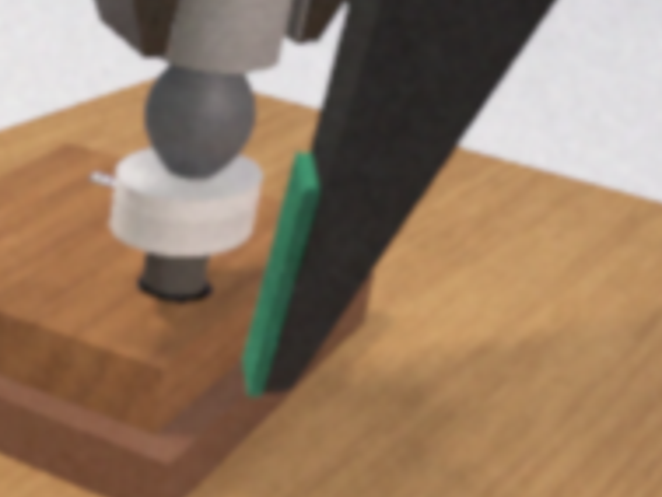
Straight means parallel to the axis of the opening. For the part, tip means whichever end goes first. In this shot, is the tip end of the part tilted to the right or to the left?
It's tilted to the left.
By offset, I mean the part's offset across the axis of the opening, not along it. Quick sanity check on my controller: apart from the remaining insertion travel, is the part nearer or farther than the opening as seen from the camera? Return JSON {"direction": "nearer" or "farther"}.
{"direction": "nearer"}
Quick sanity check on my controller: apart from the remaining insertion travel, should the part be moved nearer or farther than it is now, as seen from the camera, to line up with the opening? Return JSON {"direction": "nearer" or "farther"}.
{"direction": "farther"}
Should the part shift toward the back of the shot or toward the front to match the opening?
Toward the back
